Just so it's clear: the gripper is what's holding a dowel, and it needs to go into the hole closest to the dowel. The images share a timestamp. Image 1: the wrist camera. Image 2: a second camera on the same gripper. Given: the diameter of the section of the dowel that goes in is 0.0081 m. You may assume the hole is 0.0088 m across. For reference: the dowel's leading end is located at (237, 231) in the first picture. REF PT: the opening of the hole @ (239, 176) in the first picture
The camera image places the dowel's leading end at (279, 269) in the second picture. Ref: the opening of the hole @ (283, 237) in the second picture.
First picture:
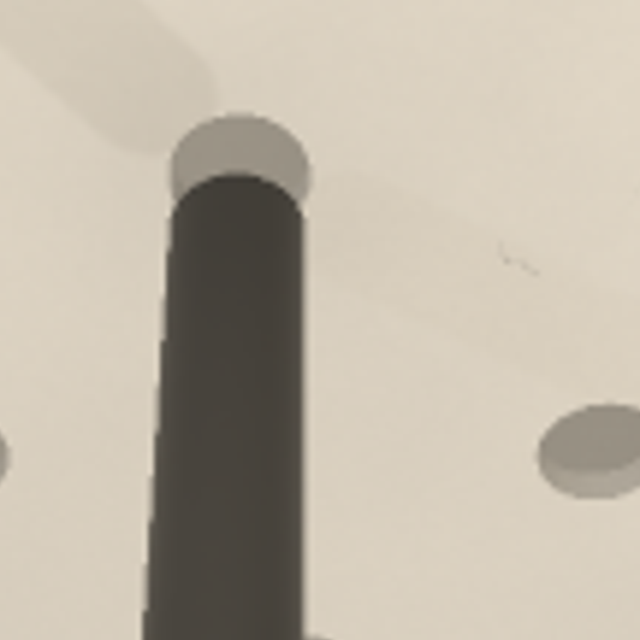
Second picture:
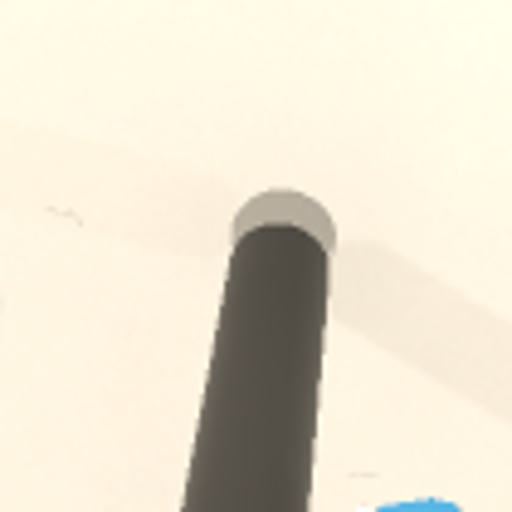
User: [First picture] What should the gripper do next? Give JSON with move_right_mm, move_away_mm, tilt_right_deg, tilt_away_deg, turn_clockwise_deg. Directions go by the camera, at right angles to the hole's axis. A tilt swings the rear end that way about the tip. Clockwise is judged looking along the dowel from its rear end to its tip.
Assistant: {"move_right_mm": 0.0, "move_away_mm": 0.0, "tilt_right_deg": 0, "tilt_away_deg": 0, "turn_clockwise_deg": 0}
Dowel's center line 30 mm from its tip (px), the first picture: (225, 585)
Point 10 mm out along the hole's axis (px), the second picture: (274, 297)
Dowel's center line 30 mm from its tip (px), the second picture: (248, 491)
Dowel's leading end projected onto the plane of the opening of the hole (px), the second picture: (284, 237)
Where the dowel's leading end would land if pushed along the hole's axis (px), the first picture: (238, 177)
